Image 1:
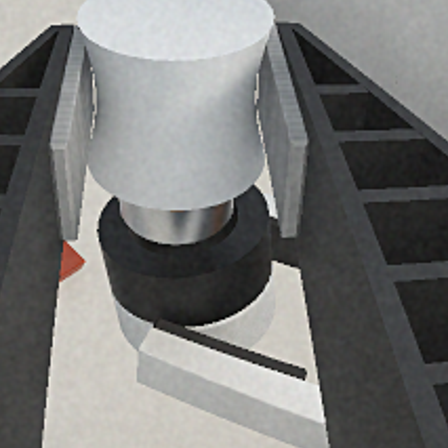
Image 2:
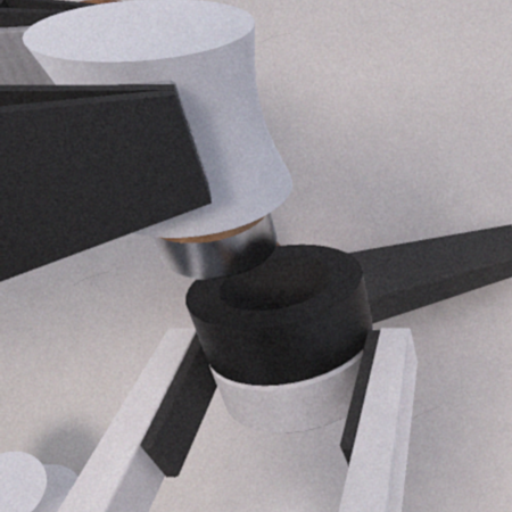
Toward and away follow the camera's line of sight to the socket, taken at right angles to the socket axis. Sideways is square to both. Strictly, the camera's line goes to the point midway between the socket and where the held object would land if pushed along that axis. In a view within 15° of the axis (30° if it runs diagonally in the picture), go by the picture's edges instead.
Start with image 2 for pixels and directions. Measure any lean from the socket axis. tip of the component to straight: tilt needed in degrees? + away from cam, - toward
-6.7°

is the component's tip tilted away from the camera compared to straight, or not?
yes

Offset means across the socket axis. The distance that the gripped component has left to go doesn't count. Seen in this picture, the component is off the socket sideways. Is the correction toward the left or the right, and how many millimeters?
Toward the right, 7.0 mm
